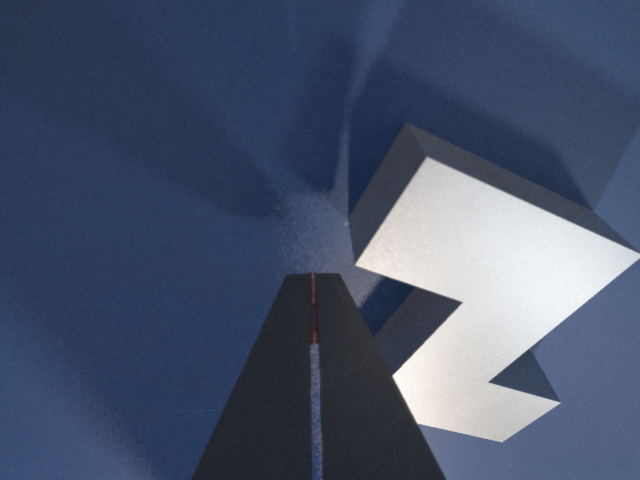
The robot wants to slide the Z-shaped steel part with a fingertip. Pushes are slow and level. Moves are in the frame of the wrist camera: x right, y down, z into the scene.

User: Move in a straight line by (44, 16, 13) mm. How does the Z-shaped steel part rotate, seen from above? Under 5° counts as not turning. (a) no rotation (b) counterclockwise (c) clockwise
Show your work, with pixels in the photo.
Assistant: The push goes from (313, 279) to (471, 330).
In the photo, it goes mostly right.
The center of mass is at (465, 320). Projected to the push's height, it's at (469, 330).
The push's line passes through the center of mass.
Pushing right, through the center of mass, slides it with almost no turn.
Answer: a

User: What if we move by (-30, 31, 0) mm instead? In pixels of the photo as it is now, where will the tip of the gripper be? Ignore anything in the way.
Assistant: (189, 405)

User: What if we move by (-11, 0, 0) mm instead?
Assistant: (269, 279)

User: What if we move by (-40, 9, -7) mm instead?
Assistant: (135, 325)
